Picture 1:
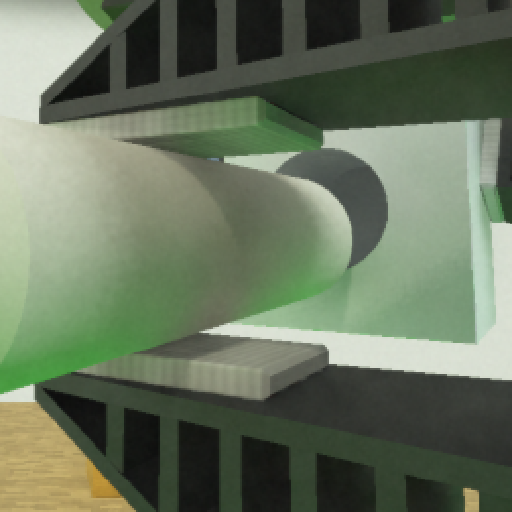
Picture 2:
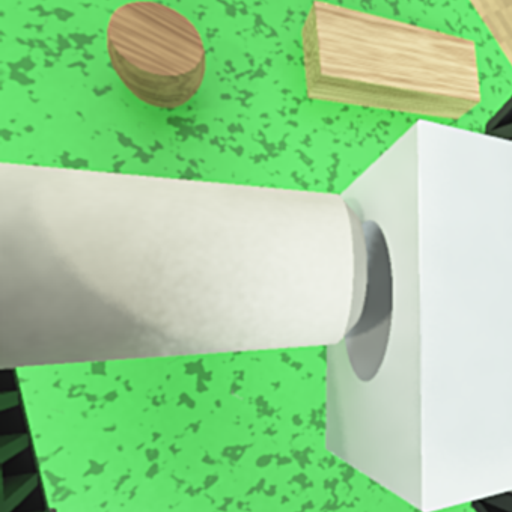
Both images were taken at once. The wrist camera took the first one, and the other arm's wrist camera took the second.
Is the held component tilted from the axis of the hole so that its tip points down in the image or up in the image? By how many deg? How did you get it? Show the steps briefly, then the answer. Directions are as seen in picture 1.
Tip at (293, 238)
50 mm back along its center line: (106, 246)
If it were straight, that would be at (91, 231)
The difference has a component of 12.9 px down in the image
At about 11.84 px/mm, that's 12.9 / 11.84 = 1.1 mm
Its rear end leans asin(1.1 / 50) = 1° that way, so its tip points up in the image
Answer: up, 1°
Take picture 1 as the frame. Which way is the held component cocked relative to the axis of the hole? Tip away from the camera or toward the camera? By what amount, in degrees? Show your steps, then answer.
If it were straight, the held component would be seen about 19° from end-on
It's seen about 18° from end-on
Its rear end leans 19 - 18 = 1° toward the camera, so its tip points away from the camera
Answer: away, 1°
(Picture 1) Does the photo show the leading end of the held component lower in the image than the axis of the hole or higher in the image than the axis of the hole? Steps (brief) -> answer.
Tip at (293, 238), hole at (321, 209)
Gap along the axis ≈ 0.4 mm
Pushed straight in, it lands at (294, 238)
Its miss has a component of 31.1 px down in the image
Scale that way ≈ 6.74 px/mm
Offset = 31.1 / 6.74 = 4.6 mm
Answer: lower
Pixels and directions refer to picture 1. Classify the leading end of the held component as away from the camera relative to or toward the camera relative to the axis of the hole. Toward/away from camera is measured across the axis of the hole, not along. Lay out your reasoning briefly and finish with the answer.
Picture 1: tip at (293, 238), hole at (321, 209)
Picture 2: tip at (350, 269), hole at (364, 300)
Let g be the gap along the axis, d the offset away from picture 1's camera, and s the offset downward in picture 1
s ≈ 4.6 mm
In picture 1 it looks 3.3 mm out along the axis: 0.3 g + 0.95 d - 0.07 s = 3.3
In picture 2 it looks 1.7 mm out along the axis: 0.96 g + 0.29 s = 1.7
Solving: g = 0.4 mm, d = 3.7 mm
Answer: away
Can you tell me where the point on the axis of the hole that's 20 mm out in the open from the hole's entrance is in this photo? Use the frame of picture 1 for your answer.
(270, 201)
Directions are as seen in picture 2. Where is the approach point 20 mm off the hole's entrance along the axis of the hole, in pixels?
(140, 298)
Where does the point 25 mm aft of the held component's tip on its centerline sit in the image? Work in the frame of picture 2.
(69, 266)
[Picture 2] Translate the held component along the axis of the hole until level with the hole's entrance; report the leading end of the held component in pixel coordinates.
(354, 269)
